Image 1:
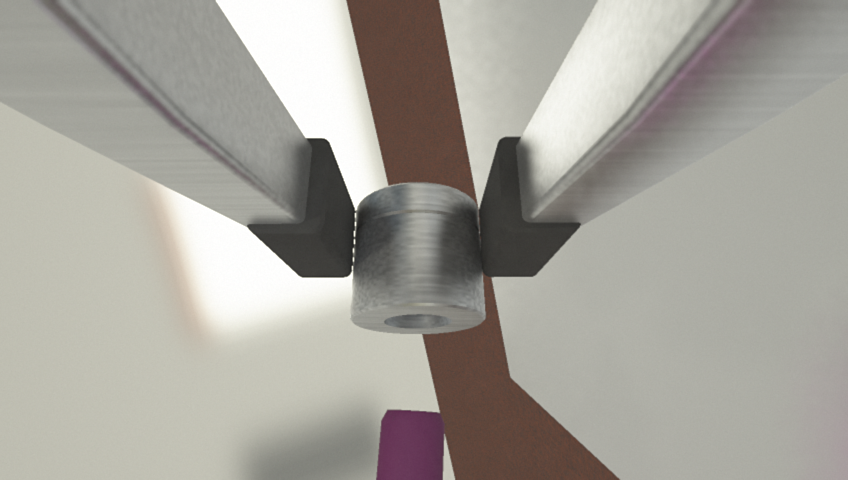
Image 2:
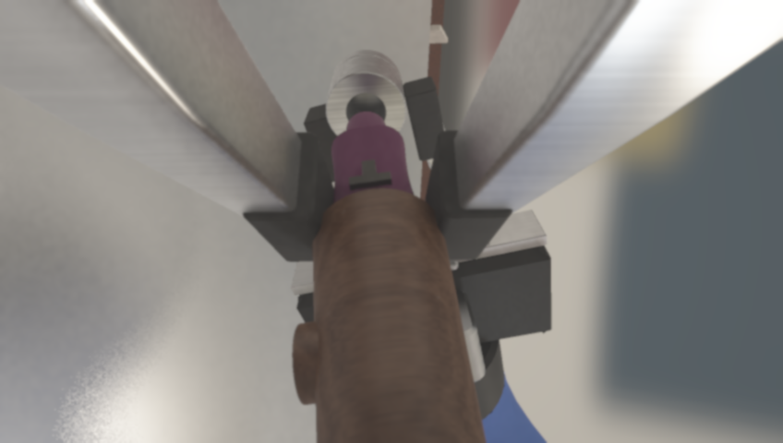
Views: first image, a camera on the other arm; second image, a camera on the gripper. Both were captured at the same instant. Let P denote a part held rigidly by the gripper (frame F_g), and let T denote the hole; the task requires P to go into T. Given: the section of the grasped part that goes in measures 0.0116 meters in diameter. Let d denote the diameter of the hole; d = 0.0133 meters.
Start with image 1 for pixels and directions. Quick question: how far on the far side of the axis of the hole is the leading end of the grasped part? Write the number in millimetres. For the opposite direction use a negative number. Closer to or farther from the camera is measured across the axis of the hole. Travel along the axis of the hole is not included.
2
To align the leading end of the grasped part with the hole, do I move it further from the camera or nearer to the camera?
Nearer
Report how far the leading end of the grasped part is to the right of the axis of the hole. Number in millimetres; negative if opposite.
-1
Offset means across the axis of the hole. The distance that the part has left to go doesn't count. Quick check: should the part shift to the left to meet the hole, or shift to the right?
It should shift to the right.
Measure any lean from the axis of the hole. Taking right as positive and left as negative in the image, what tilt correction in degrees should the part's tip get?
-4°
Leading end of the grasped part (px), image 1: (413, 411)
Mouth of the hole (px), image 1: (418, 322)
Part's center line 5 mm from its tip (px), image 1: (411, 441)
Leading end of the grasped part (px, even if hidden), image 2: (366, 128)
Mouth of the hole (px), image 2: (366, 112)
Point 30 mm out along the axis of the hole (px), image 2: (364, 159)
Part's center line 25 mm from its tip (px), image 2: (371, 173)
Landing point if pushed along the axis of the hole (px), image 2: (367, 105)
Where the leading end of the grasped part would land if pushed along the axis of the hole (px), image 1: (413, 324)
